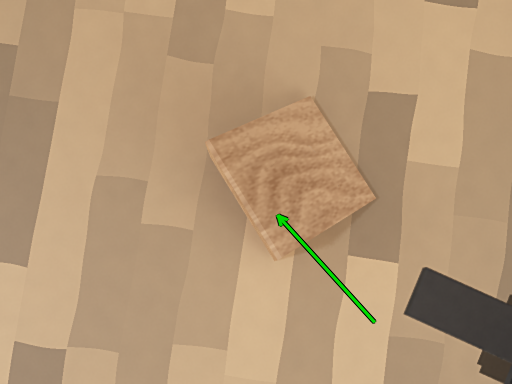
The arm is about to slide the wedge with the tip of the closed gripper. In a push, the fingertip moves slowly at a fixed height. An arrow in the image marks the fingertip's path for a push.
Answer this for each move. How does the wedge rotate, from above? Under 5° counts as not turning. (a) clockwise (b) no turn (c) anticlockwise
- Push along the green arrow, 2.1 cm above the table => a
